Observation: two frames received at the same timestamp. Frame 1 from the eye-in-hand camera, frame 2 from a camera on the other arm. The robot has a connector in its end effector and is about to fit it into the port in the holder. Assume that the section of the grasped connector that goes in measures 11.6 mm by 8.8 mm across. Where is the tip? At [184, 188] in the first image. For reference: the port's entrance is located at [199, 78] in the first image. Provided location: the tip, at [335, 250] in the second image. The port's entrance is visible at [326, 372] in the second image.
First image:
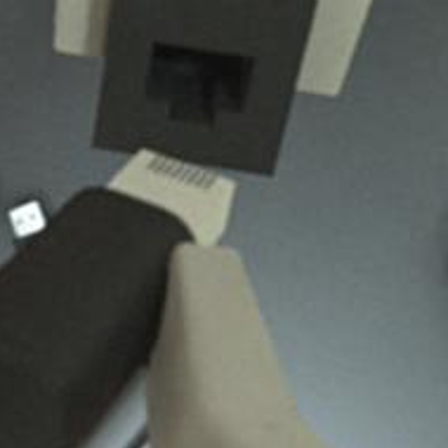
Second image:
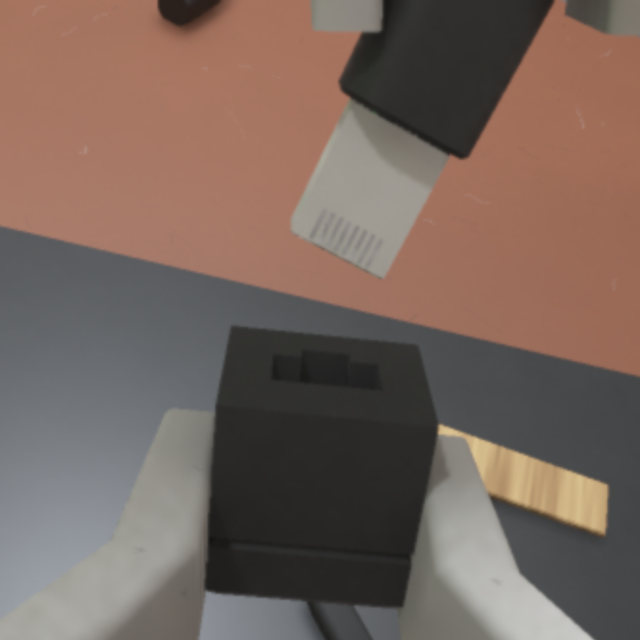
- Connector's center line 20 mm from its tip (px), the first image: [110, 274]
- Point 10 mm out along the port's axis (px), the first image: [198, 113]
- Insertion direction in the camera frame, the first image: [0.10, -0.58, 0.81]
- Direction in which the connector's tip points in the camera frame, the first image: [0.45, -0.54, 0.71]
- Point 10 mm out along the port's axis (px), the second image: [337, 285]
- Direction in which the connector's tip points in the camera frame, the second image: [-0.46, 0.79, 0.40]
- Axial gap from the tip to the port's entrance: 11 mm
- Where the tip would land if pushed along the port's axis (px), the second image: [324, 341]
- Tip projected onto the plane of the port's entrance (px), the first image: [186, 147]
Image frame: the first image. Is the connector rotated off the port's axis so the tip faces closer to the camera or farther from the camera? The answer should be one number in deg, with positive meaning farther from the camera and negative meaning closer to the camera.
-1
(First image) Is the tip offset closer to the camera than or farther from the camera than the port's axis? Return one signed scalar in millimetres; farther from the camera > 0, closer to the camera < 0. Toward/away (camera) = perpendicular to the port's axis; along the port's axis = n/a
9
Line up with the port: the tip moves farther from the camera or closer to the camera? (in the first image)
Closer
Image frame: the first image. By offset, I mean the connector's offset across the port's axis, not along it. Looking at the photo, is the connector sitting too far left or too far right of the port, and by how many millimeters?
Too far left, 1 mm
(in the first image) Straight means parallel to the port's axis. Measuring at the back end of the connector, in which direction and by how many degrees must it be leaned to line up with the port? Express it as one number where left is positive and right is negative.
-21°
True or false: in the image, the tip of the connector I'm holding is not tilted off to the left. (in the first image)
True
